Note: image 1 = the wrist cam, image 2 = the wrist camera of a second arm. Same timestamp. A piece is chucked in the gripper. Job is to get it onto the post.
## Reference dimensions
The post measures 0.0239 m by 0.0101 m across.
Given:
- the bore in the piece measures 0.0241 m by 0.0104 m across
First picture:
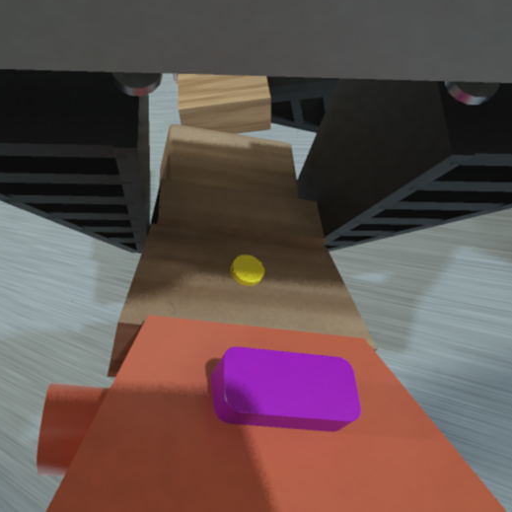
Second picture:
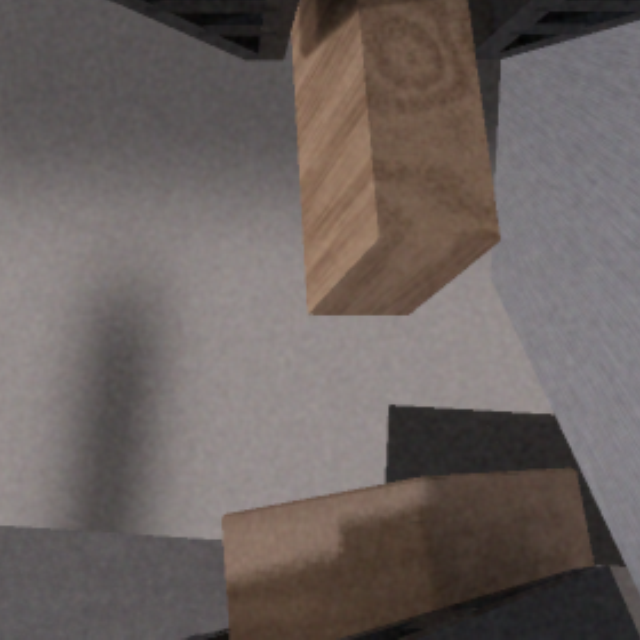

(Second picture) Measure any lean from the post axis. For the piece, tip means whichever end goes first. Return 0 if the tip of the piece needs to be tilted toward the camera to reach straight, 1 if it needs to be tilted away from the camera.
1
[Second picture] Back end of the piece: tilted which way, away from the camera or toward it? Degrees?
Away from the camera, 3°
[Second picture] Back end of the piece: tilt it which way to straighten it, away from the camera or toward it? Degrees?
Toward the camera, 3°
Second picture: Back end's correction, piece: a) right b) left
b
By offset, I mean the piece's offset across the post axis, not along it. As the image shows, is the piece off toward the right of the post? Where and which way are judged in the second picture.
No
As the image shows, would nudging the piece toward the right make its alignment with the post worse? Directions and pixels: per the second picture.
No
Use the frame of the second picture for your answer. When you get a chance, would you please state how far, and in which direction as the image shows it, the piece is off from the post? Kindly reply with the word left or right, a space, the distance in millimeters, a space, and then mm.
left 2.4 mm
